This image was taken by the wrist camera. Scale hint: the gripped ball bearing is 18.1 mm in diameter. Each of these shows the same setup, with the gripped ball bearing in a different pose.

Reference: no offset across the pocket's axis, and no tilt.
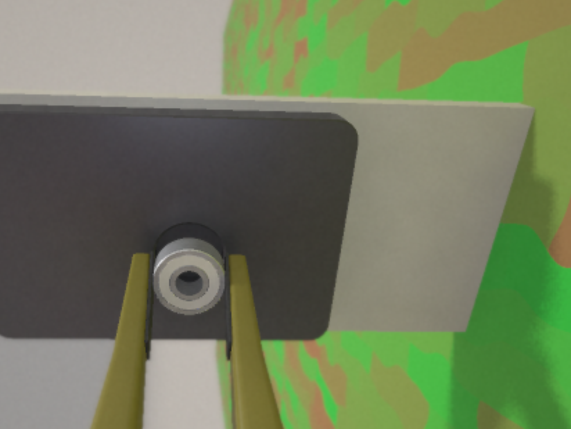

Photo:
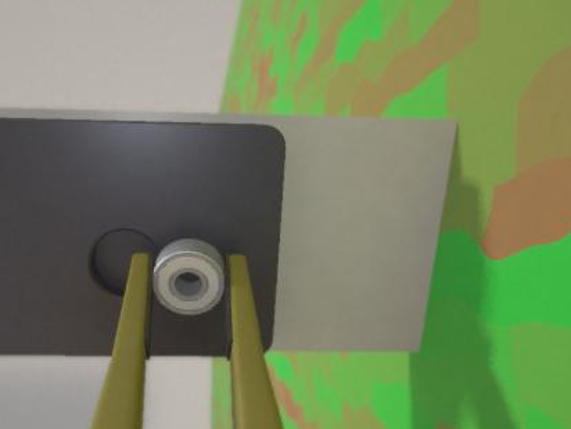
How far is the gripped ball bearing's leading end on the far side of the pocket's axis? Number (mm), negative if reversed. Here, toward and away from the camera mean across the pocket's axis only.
-4
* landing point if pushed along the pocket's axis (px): [190, 263]
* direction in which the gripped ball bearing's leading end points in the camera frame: [0.02, -0.51, 0.86]

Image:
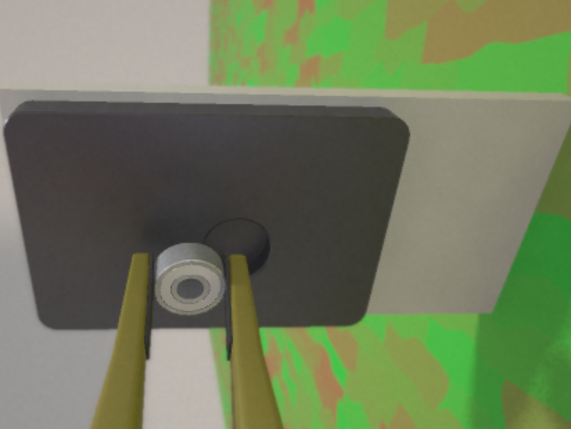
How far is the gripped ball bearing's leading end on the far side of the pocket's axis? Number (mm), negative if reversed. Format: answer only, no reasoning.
-2
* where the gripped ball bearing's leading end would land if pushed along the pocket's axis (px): [187, 252]
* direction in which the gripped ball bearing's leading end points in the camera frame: [-0.11, -0.65, 0.75]

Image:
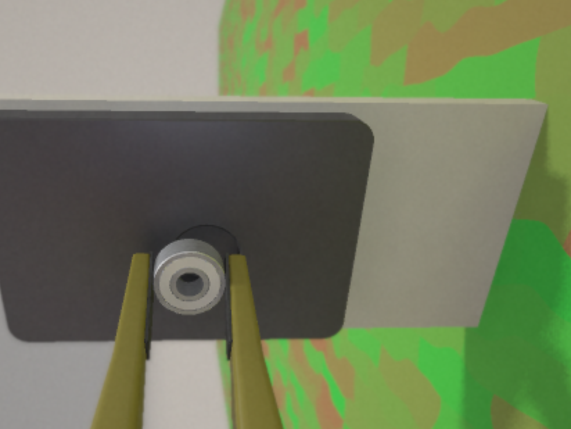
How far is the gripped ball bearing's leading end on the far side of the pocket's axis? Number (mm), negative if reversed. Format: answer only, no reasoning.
-1
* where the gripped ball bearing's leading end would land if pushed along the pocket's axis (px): [188, 256]
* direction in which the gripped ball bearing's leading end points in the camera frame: [-0.07, -0.51, 0.85]

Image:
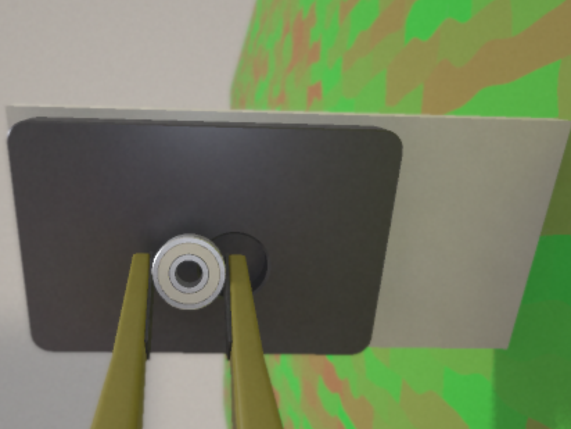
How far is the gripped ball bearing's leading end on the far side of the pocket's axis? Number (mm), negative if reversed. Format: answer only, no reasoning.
-3
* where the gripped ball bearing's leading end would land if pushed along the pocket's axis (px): [190, 259]
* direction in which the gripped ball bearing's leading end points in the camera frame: [-0.01, -0.21, 0.98]
